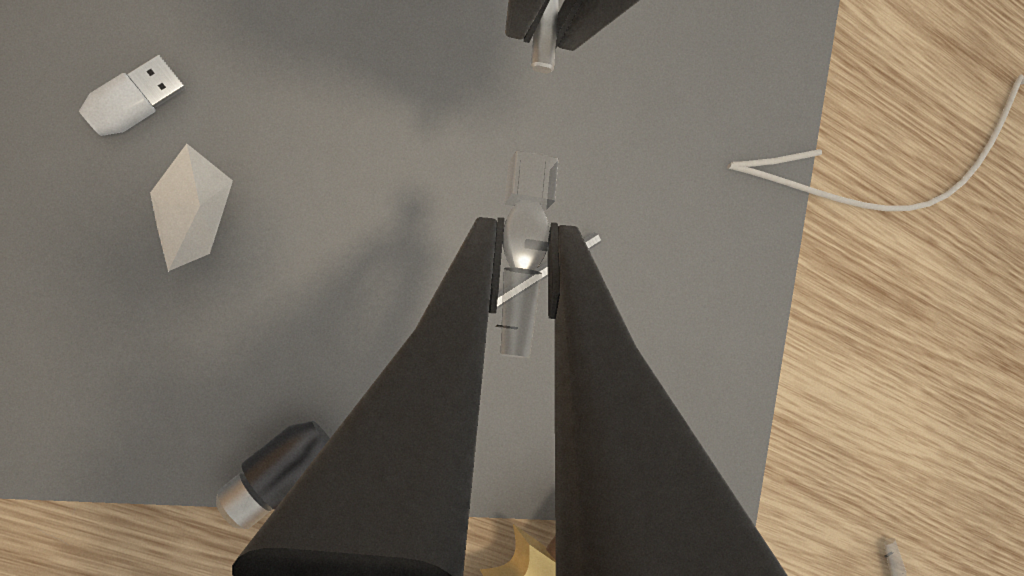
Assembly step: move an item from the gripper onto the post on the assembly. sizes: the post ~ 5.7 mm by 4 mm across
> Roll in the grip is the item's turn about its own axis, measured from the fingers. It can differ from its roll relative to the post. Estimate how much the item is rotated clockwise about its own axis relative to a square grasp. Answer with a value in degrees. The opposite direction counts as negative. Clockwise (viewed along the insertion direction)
10
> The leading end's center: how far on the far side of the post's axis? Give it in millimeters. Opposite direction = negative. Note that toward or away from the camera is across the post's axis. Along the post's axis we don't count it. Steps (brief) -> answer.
Leading end at x=533, y=160, post at x=542, y=69
Gap along the axis ≈ 22.9 mm
Pushed straight on, it lands at x=540, y=72
Its miss has a component of 3.2 px to the far side
Scale that way ≈ 2.29 px/mm
Offset = 3.2 / 2.29 = 1.4 mm
Answer: 1.4
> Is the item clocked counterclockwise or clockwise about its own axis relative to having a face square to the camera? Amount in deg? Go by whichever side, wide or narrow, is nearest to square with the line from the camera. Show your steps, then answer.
Across its leading end, its midline runs from x=511, y=156 to x=554, y=163
Square to the camera, that would run from x=511, y=158 to x=554, y=162
So it's rolled about 13° clockwise
Answer: 13° clockwise
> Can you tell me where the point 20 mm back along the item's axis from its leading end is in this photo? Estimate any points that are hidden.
x=525, y=242
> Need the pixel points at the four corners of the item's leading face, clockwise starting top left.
x=516, y=149, x=559, y=157, x=549, y=170, x=507, y=162
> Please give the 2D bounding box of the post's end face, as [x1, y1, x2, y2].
[532, 65, 551, 73]
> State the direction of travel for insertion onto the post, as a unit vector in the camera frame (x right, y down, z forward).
[0.08, -0.97, 0.24]
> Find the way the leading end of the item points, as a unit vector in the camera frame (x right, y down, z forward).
[0.09, -0.97, 0.21]
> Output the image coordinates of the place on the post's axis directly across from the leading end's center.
x=534, y=157
